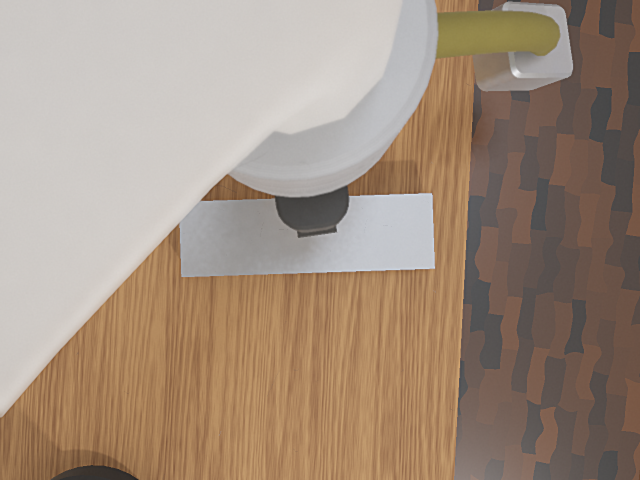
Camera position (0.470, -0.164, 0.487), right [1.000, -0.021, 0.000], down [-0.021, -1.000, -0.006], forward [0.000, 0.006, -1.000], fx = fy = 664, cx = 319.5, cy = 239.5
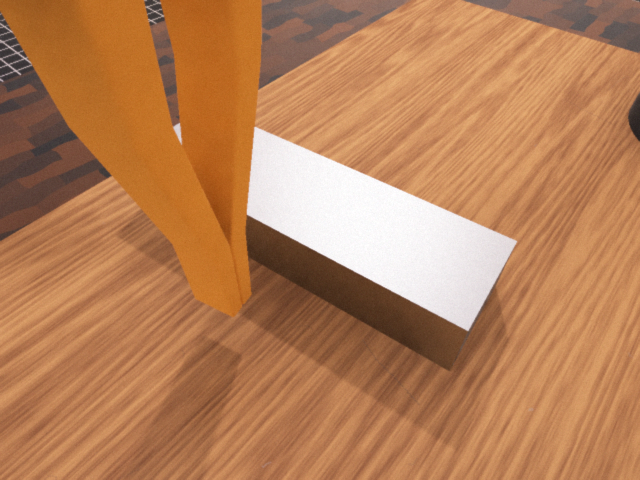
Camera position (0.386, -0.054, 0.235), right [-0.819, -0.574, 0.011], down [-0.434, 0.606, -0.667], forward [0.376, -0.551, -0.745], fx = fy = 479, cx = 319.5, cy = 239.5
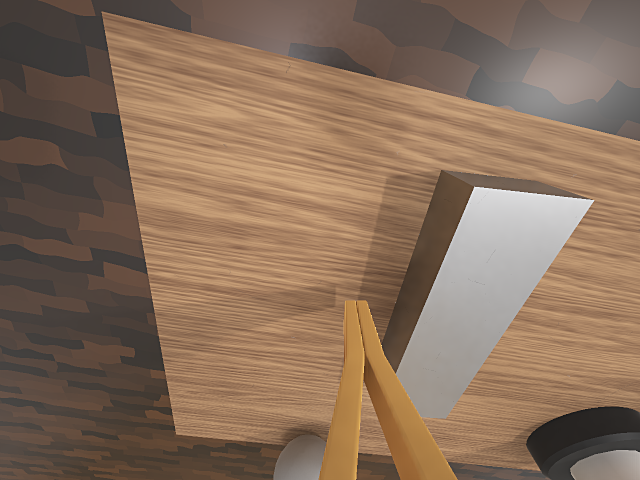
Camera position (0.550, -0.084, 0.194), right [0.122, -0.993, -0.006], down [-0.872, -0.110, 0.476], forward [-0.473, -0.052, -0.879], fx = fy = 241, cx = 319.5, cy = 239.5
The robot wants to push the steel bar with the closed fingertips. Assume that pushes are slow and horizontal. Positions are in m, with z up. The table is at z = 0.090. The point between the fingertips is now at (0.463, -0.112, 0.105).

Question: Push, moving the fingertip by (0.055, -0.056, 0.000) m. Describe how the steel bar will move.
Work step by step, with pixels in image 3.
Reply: The push goes from (354, 312) to (516, 225).
In image 3, it goes mostly right.
The center of mass is at (443, 317). Projected to the push's height, it's at (446, 321).
The push's line passes above the center of mass.
Pushing right, above the center of mass, turns it clockwise.
Answer: It slides, and turns clockwise by about 25° (seen from above).
